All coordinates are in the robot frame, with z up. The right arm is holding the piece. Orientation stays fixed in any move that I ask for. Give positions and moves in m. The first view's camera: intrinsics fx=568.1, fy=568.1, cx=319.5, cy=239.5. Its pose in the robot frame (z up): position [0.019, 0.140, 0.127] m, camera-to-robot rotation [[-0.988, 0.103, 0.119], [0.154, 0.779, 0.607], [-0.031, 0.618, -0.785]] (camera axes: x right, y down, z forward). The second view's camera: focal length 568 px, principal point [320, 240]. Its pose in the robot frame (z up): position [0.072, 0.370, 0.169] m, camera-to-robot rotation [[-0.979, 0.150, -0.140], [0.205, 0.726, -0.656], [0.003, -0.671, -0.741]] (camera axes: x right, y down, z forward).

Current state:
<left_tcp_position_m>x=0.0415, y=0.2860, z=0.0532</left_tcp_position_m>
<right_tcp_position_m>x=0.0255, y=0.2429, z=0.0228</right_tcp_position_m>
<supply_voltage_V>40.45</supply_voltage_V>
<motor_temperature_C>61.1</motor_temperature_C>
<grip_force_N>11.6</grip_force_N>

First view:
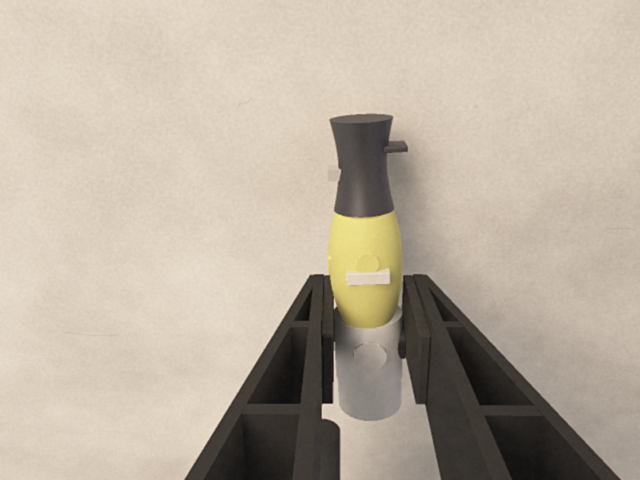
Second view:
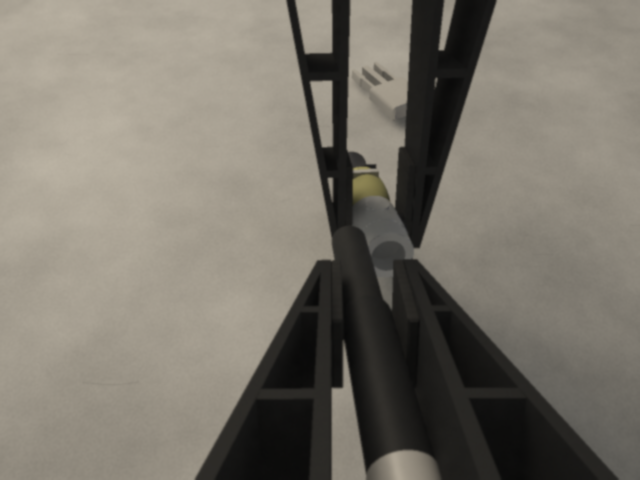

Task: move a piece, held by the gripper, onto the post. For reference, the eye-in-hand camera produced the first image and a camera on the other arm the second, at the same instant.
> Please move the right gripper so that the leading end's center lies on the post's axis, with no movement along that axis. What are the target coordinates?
x=0.0377, y=0.2388, z=0.0303
